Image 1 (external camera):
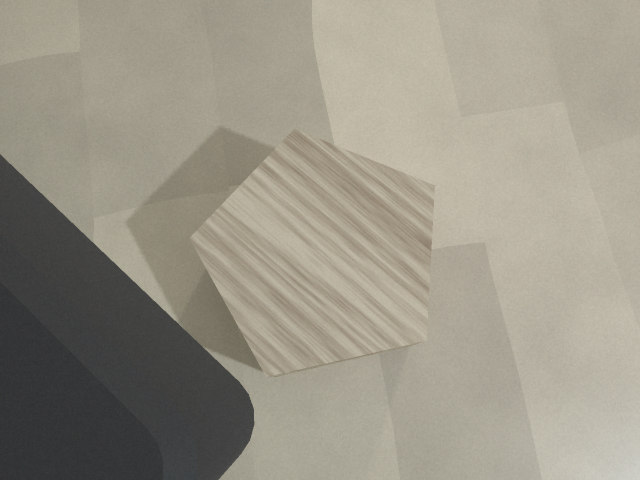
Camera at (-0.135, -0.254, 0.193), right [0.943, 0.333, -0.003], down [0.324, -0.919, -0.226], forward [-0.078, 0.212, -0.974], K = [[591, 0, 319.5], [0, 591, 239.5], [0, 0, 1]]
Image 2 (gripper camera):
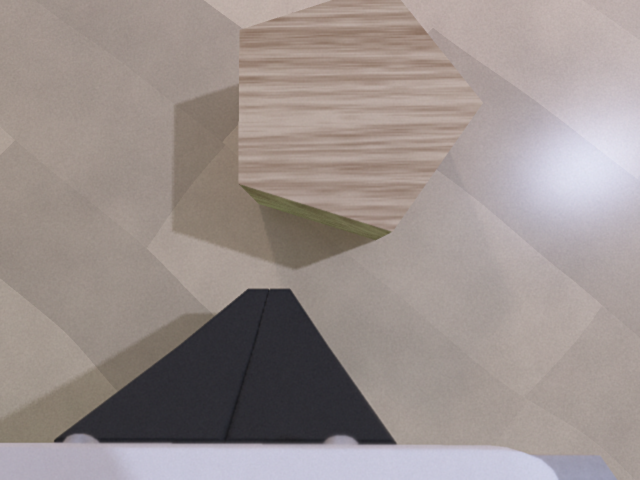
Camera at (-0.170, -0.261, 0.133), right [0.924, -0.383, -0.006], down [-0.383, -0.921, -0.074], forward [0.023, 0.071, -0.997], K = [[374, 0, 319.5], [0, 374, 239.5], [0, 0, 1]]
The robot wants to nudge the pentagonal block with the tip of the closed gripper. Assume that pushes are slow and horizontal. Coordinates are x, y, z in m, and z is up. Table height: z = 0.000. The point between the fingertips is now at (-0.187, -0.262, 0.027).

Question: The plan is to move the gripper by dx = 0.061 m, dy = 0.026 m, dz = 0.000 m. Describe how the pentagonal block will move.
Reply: It slides, and turns counterclockwise by about 45° (seen from above).

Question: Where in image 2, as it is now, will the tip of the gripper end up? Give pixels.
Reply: (433, 129)

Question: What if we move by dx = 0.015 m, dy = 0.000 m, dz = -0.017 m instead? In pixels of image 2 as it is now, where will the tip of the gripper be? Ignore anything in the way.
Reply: (318, 274)

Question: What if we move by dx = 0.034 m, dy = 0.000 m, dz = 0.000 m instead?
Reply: (382, 249)

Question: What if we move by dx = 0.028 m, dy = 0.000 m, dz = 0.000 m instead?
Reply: (363, 257)

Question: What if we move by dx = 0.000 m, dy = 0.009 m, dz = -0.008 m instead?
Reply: (262, 266)

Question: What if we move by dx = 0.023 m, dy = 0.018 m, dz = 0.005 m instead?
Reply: (321, 201)
